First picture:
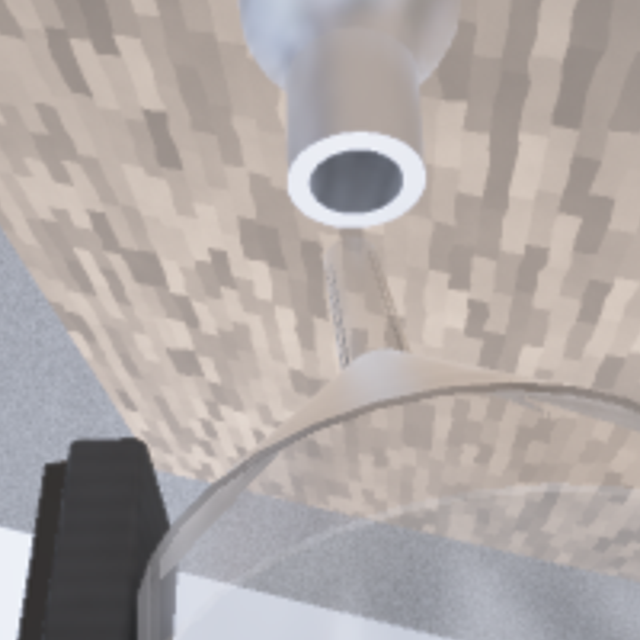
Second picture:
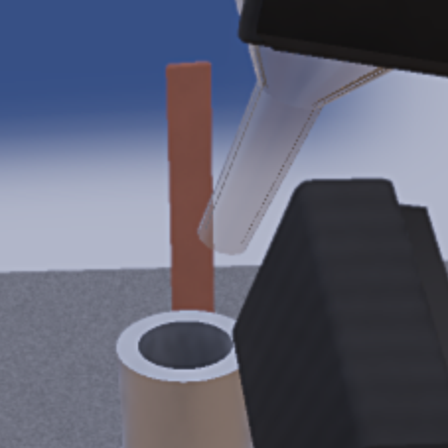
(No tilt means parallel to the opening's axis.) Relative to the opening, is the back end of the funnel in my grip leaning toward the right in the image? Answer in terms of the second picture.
Yes

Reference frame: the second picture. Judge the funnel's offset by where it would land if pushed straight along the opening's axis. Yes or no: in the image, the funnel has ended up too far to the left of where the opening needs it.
No

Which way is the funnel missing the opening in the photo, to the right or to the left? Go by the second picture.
It's missing it to the right.

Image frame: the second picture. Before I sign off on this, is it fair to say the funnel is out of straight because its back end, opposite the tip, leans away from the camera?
No

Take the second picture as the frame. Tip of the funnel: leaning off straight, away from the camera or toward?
Away

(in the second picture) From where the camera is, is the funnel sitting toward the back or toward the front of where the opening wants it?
back

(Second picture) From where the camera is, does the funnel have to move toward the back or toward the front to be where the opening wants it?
front
